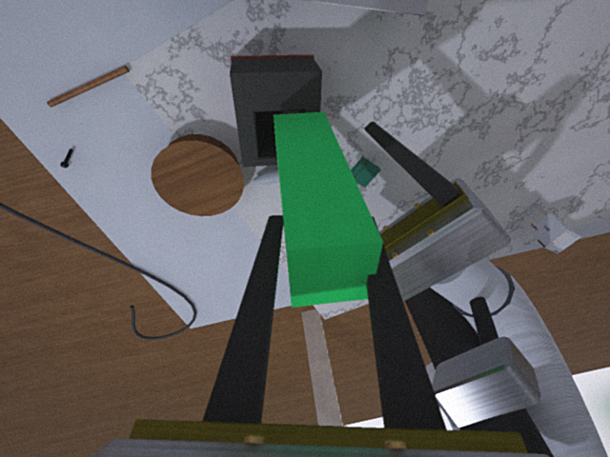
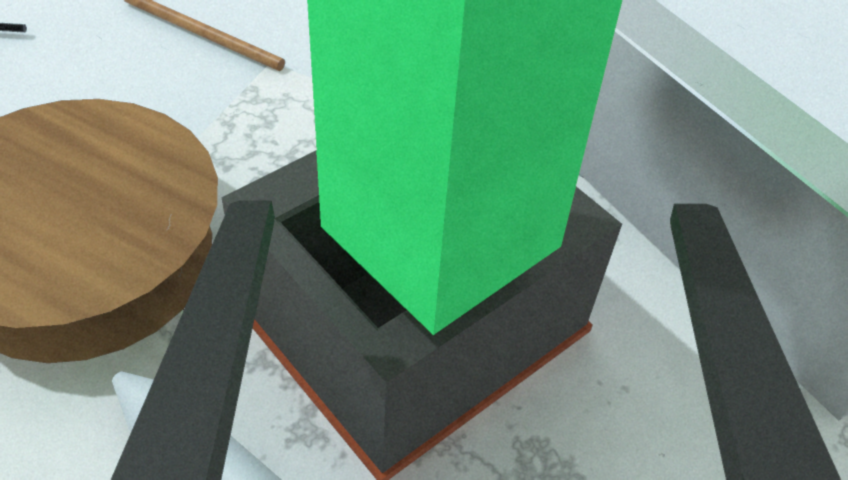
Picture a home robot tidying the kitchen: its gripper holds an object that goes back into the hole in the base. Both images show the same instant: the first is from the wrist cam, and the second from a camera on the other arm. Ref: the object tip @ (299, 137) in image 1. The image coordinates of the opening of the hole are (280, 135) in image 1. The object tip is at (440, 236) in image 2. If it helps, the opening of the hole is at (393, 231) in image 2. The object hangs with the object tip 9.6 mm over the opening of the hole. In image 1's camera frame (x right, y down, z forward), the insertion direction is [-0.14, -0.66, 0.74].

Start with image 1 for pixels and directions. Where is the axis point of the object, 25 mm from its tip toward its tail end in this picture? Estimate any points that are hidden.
(303, 153)

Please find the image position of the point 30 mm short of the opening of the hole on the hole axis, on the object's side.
(284, 154)

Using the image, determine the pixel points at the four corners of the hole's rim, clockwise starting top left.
(254, 112), (304, 110), (304, 155), (259, 158)

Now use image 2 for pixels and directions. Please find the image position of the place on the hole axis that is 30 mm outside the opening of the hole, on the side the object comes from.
(397, 132)

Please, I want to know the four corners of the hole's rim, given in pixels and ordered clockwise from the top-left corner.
(280, 219), (405, 152), (506, 244), (378, 325)

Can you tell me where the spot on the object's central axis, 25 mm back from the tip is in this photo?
(449, 147)

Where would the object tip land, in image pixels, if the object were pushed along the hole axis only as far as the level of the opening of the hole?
(437, 264)

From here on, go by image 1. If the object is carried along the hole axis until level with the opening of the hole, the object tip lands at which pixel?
(298, 132)

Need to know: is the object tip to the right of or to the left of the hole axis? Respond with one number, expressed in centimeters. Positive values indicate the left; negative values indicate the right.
-1.34

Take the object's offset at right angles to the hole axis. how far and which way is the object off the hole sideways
13.4 mm right

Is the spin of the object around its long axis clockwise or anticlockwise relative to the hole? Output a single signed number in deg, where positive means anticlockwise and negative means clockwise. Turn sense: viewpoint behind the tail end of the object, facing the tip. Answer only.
1

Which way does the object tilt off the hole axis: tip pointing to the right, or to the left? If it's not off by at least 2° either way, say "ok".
ok

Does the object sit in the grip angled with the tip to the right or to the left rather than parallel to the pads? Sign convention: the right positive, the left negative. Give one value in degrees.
-9

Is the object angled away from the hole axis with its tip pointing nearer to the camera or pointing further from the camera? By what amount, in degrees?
1° further

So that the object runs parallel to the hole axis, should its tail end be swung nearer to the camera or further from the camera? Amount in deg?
1° further

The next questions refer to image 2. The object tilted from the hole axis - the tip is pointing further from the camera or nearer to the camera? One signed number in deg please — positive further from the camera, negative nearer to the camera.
-1

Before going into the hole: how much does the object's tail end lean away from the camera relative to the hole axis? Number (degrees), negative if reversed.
1

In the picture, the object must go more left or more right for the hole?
More left

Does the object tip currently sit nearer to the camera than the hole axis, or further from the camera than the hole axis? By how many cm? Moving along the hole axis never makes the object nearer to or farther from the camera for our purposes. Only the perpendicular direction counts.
0.85 cm nearer
